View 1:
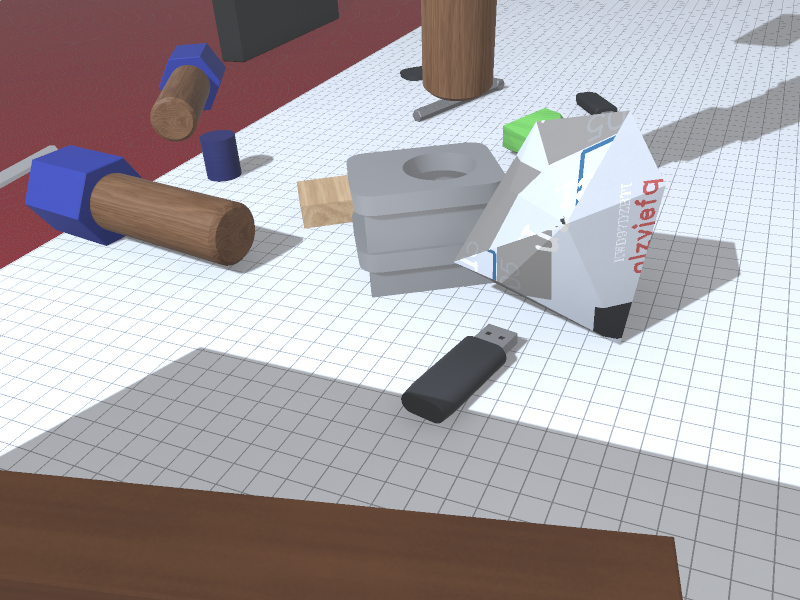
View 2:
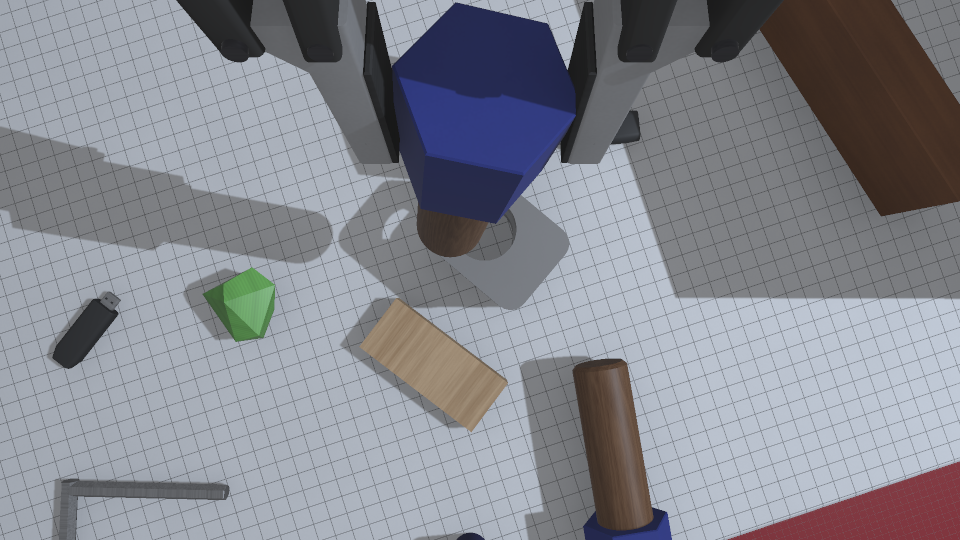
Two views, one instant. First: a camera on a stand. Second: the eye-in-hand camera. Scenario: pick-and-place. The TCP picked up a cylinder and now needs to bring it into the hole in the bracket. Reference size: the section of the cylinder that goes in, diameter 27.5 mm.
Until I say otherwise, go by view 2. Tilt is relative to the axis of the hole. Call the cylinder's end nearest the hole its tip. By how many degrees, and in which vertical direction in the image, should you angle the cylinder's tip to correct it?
8° up
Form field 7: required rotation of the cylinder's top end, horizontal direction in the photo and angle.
Left, 7°
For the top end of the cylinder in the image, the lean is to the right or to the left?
right
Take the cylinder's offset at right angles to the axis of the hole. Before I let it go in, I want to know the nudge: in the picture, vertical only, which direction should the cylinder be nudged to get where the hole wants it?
Up
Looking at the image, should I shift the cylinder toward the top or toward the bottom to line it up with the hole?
Shift it toward the top of the image.
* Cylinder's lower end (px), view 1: (457,86)
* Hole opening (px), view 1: (439,165)
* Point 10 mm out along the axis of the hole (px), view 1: (438,141)
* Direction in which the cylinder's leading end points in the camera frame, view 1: [0.04, 0.73, 0.68]
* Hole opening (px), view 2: (484,228)
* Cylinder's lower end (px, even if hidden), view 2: (449,226)
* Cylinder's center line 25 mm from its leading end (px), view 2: (454,208)
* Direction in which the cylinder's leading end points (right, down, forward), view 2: [-0.12, 0.18, 0.98]
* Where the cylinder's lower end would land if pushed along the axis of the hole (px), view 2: (452,232)
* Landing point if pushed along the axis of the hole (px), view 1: (459,153)
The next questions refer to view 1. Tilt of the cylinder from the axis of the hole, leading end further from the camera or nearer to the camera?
Further
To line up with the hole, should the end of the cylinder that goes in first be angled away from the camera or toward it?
toward
